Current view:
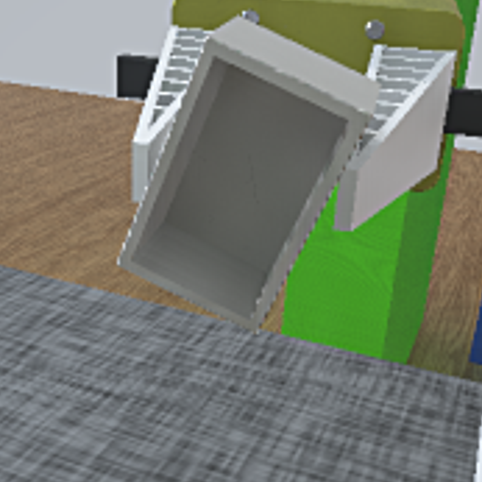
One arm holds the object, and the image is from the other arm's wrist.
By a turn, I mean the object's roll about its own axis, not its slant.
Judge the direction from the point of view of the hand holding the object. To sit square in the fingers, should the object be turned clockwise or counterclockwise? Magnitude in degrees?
Clockwise, 20°
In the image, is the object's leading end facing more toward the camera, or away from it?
Toward
